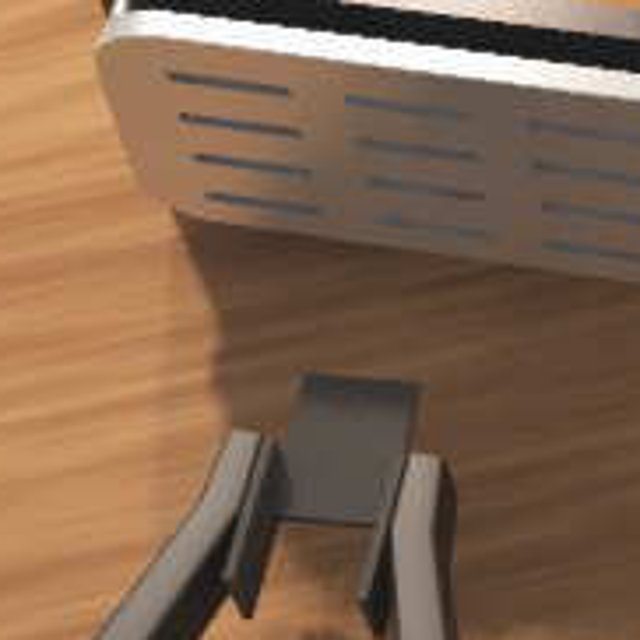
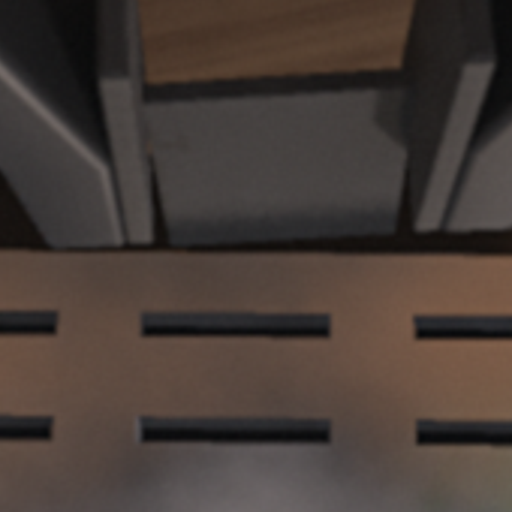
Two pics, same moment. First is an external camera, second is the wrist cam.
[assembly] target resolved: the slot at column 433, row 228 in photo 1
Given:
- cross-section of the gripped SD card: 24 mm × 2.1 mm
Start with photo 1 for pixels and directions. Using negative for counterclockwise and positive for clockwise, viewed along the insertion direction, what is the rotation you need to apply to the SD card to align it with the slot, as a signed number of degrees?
+3°
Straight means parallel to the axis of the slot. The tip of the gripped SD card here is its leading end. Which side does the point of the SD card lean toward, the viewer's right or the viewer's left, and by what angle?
The viewer's left, 2°
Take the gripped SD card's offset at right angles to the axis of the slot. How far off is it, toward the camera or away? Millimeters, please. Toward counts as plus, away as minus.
+1.2 mm
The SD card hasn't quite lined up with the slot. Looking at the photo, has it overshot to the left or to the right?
It has overshot to the left.
